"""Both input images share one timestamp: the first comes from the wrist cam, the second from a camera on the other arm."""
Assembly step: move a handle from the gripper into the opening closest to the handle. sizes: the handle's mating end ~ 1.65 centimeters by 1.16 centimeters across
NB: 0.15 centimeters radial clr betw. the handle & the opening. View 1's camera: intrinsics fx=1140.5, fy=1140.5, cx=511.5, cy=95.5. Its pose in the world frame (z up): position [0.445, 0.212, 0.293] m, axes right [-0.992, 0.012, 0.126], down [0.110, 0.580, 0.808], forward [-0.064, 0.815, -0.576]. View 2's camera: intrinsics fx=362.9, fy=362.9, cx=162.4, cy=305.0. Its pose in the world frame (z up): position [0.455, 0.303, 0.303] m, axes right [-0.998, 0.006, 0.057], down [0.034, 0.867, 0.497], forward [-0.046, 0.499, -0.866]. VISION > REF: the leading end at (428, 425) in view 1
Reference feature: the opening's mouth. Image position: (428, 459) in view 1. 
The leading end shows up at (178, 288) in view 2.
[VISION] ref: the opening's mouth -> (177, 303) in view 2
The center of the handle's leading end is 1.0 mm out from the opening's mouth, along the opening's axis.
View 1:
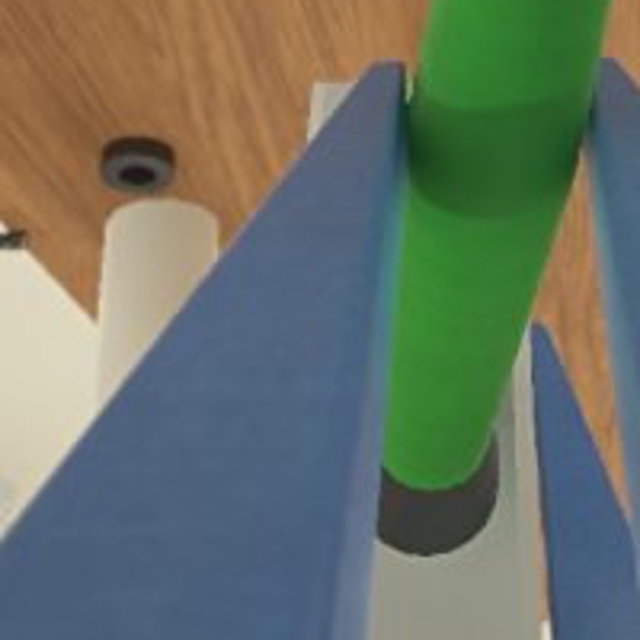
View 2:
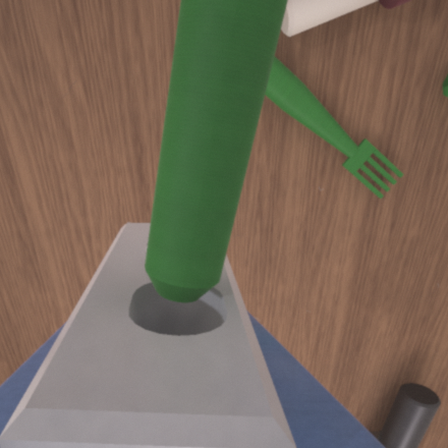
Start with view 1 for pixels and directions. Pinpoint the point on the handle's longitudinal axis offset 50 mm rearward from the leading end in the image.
(487, 150)
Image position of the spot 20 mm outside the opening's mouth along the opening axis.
(415, 375)
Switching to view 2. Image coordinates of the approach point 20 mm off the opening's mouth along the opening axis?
(181, 165)
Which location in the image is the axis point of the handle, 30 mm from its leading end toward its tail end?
(218, 71)
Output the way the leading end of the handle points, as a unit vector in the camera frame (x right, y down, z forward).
[-0.15, 0.88, 0.45]
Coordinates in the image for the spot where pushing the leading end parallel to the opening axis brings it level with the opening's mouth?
(178, 294)
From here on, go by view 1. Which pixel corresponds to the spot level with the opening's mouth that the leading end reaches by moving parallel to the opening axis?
(429, 429)
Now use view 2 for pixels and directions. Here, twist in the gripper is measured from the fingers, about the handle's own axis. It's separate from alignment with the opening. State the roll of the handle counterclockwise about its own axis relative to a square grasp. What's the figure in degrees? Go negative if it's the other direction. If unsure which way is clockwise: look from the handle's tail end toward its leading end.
-0.3
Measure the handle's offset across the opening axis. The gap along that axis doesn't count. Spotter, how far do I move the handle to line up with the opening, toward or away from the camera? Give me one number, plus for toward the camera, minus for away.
+3 mm
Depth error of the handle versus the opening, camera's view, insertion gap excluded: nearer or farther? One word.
farther
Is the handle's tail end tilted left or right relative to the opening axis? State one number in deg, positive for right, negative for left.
+8.2
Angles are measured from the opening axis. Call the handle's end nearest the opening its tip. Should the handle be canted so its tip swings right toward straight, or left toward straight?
Right
